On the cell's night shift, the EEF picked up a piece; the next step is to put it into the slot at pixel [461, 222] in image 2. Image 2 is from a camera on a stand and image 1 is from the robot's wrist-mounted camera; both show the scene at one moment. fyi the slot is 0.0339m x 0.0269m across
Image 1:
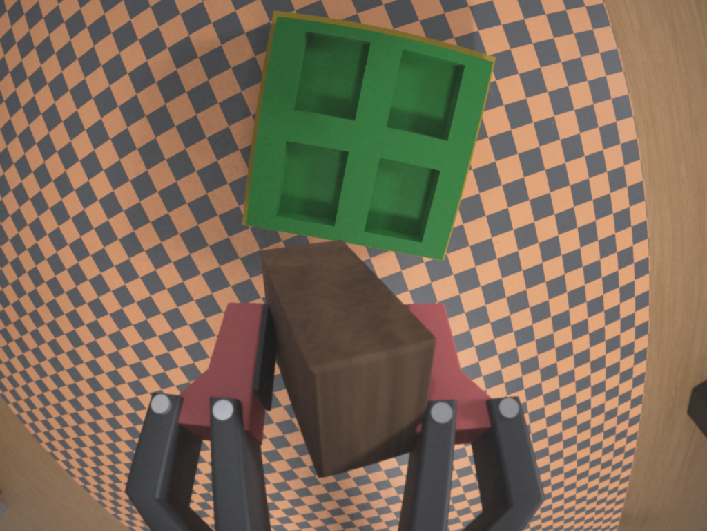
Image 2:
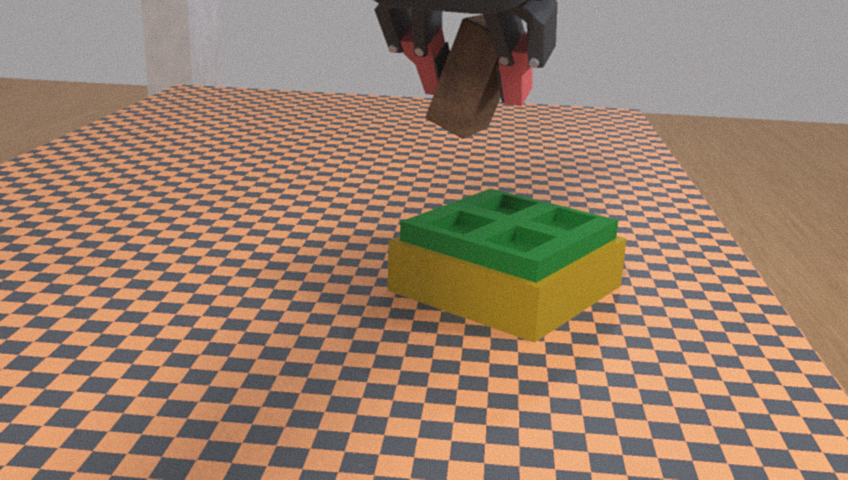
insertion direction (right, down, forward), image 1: [0.00, -0.40, 0.92]
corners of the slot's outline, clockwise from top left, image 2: (425, 223), (459, 210), (497, 220), (463, 234)
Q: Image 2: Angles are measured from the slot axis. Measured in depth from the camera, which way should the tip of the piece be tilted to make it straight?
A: Toward the camera
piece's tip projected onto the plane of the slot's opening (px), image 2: (451, 232)
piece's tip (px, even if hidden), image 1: (303, 291)
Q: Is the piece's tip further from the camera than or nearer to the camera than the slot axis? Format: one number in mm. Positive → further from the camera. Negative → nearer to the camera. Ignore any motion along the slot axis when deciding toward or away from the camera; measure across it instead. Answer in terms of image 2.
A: -19.3
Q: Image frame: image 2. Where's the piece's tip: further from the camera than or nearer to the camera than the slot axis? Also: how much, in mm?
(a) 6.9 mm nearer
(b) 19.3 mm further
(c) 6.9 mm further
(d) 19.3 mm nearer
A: d
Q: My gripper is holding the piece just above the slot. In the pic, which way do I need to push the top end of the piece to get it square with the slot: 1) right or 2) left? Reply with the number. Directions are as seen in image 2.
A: 2
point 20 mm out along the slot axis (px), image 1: (305, 195)
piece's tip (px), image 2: (456, 124)
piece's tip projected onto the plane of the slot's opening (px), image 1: (318, 227)
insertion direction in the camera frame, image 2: [-0.04, 0.94, 0.34]
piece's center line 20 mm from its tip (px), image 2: (470, 90)
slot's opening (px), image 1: (310, 184)
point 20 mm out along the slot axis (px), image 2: (463, 188)
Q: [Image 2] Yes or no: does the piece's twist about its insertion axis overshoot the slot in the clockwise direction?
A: No
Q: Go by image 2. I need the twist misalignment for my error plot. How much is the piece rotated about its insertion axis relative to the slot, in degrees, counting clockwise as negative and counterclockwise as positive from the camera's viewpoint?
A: 11°
